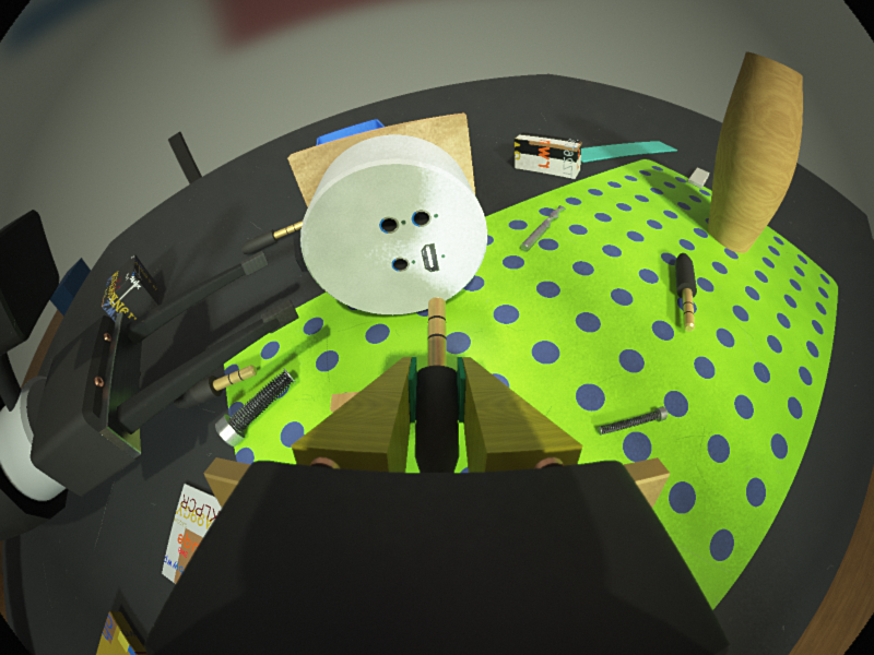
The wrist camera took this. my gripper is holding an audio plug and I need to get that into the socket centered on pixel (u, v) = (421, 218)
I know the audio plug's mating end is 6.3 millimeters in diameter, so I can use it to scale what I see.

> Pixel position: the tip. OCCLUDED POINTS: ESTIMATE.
(436, 300)
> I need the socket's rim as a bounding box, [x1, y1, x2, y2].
[413, 211, 429, 225]
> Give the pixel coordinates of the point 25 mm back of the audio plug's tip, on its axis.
(436, 360)
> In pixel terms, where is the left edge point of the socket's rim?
(413, 219)
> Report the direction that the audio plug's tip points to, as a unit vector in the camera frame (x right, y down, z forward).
[0.00, -0.83, 0.55]
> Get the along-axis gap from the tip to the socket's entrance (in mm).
33.7
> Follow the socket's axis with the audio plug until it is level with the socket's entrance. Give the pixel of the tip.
(428, 249)
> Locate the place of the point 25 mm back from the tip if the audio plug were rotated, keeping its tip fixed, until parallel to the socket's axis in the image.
(445, 354)
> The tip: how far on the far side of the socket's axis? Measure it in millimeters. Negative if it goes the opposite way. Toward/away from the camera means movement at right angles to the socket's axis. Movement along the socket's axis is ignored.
16.3
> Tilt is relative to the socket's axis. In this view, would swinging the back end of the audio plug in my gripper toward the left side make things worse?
Yes
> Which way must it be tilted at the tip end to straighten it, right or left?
left
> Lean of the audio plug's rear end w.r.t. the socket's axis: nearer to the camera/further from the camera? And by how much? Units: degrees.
7 degrees further
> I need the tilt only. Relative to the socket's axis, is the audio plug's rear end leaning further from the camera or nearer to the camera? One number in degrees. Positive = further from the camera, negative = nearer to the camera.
7
